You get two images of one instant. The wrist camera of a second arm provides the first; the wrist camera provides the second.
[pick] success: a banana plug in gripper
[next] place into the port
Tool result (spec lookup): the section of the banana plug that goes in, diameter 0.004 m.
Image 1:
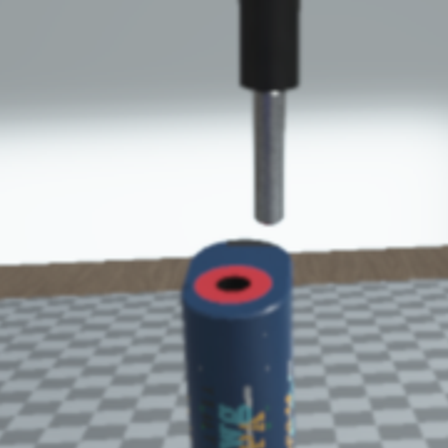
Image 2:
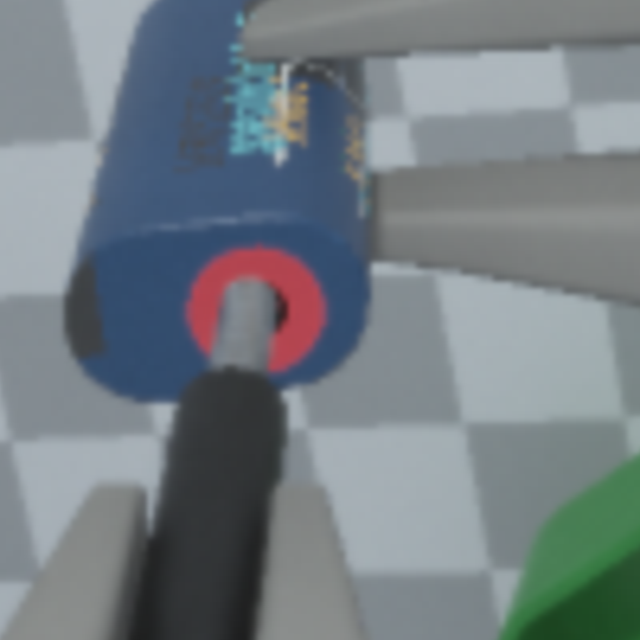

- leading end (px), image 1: [268, 221]
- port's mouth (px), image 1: [233, 284]
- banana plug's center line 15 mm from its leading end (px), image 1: [269, 108]
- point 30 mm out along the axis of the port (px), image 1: [224, 60]
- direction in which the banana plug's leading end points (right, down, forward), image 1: [-0.02, 0.94, 0.35]
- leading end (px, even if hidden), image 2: [249, 302]
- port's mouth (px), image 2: [256, 310]
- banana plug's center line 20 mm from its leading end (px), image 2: [228, 435]
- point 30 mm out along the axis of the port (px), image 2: [238, 522]
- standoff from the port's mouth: 9.1 mm
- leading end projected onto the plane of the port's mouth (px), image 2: [253, 248]
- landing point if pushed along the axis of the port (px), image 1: [270, 285]
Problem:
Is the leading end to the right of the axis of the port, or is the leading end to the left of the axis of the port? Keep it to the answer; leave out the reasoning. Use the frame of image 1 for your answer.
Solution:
right
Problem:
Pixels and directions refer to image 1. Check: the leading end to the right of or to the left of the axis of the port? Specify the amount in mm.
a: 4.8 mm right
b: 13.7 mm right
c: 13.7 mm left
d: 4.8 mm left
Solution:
a
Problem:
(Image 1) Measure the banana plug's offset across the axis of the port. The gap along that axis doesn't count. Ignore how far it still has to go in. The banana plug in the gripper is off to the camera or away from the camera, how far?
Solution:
To the camera, 0.8 mm.
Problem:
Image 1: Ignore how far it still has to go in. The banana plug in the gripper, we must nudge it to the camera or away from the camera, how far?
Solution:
Away from the camera, 0.8 mm.
